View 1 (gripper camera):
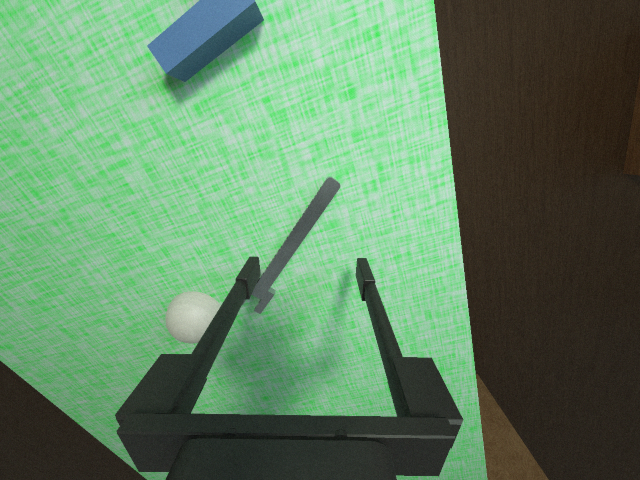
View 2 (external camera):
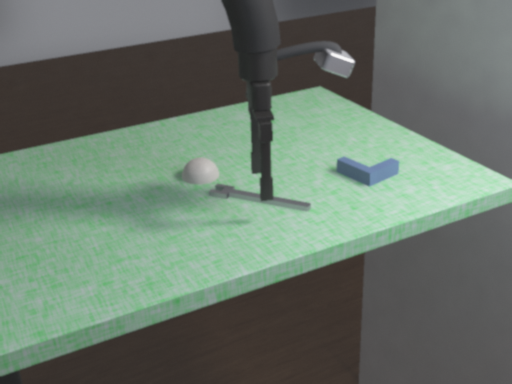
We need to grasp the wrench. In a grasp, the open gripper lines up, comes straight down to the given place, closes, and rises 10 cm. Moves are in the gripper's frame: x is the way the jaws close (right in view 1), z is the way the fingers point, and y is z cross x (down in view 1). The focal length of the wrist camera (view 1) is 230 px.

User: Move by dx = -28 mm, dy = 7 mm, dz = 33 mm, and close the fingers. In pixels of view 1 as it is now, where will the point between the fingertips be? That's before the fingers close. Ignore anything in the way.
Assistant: (280, 255)

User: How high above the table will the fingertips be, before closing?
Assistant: 3 mm

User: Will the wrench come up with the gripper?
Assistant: Yes

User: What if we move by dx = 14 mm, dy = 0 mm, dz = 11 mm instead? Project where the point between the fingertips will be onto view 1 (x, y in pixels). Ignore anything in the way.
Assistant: (325, 260)

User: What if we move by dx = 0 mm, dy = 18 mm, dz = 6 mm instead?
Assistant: (308, 281)

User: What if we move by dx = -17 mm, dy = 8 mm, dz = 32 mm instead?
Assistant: (292, 257)

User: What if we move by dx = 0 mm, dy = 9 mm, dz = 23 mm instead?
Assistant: (309, 262)

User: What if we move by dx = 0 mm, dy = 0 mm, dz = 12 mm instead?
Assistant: (308, 259)

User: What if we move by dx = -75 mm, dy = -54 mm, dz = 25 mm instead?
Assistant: (218, 193)

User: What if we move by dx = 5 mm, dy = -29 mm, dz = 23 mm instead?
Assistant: (315, 224)

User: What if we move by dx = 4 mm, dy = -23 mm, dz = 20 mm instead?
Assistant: (313, 231)
